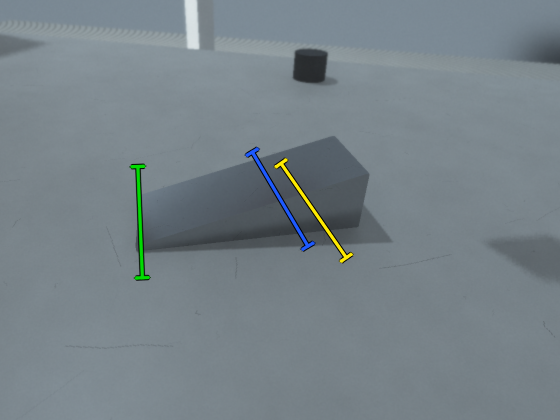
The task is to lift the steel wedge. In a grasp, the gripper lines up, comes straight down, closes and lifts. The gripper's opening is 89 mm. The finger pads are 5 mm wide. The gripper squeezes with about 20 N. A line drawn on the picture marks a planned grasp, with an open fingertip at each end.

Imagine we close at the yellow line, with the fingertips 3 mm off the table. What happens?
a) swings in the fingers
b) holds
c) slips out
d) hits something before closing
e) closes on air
b
